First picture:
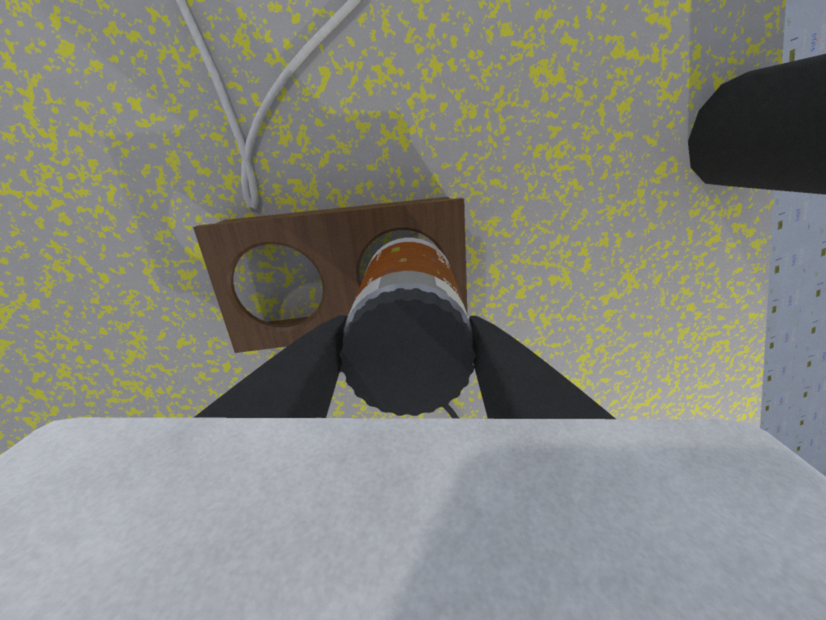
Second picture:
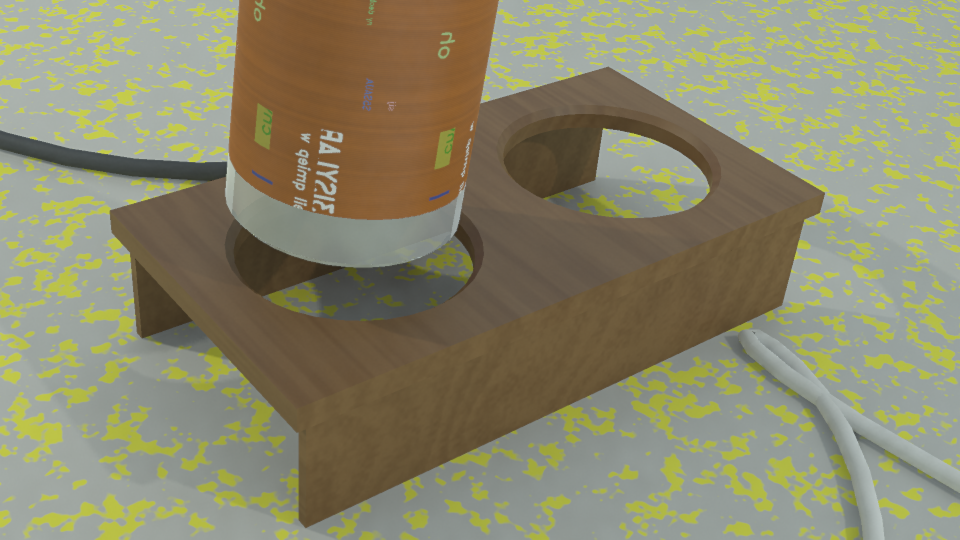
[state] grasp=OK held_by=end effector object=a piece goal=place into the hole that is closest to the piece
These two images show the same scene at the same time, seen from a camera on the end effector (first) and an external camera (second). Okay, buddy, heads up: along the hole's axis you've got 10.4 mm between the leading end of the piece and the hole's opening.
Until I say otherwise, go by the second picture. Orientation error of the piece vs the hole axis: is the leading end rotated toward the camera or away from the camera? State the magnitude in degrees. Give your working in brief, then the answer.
If it were straight, the piece would be seen about 58° from end-on
It's seen about 61° from end-on
Its rear end leans 61 - 58 = 3° away from the camera, so its leading end points toward the camera
Final answer: Toward, 3°
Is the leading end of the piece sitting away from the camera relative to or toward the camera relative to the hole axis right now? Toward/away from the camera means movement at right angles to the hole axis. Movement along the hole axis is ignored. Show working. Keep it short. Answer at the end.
The second picture: leading end at [342, 209], hole at [355, 243]
The first picture: leading end at [409, 279], hole at [402, 274]
Let g be the gap along the axis, d the offset away from the second picture's camera, and s the offset to the right in the second picture
s ≈ -3.3 mm
In the second picture it looks 7.9 mm out along the axis: 0.83 g + 0.55 d = 7.9
In the first picture it looks 3.3 mm across the axis (right is positive): -0.68 d - 0.74 s = 3.3
Solving: g = 10.4 mm, d = -1.3 mm
Final answer: Toward
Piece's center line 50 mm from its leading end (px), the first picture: [408, 309]
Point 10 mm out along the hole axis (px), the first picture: [403, 278]
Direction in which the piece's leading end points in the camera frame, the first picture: [0.00, -0.39, 0.92]
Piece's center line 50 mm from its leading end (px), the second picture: [367, 12]
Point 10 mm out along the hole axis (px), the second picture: [356, 208]
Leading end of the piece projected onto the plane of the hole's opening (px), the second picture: [342, 245]
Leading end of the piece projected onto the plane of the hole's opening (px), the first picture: [407, 274]
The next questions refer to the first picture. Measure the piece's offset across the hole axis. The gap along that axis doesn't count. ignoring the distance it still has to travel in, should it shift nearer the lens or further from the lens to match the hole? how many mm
nearer the lens, 1.3 mm
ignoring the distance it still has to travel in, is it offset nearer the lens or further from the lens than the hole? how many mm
further from the lens, 1.3 mm
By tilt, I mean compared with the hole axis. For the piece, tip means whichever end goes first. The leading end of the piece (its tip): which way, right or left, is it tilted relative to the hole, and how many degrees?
Right, 6°
